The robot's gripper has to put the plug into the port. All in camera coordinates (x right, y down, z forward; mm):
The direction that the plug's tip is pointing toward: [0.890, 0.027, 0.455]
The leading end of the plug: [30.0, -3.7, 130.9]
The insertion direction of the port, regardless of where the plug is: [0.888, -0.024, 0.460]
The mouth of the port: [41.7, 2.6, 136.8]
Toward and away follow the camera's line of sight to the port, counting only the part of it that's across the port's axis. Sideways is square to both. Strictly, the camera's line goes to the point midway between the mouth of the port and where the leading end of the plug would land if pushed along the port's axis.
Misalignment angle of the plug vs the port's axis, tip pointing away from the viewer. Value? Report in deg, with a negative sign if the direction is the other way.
-0.3
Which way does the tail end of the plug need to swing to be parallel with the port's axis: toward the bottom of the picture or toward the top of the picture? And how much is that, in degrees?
3.0 degrees down
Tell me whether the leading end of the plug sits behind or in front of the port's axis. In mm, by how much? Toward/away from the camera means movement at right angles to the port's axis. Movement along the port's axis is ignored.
0.0 mm
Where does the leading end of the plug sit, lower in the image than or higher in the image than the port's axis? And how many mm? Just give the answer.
6.7 mm higher
